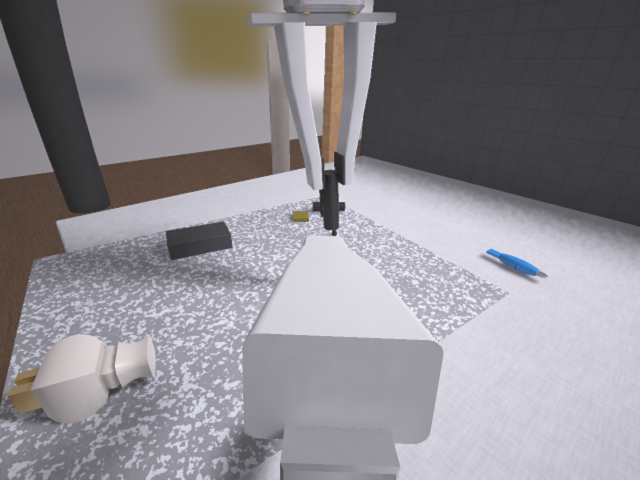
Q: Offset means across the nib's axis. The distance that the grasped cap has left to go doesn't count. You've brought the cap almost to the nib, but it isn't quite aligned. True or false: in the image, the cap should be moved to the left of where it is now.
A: False
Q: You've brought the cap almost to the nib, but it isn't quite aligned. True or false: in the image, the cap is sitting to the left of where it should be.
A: True
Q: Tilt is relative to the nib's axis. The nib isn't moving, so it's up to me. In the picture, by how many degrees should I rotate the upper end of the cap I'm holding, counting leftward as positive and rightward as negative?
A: -4.1°
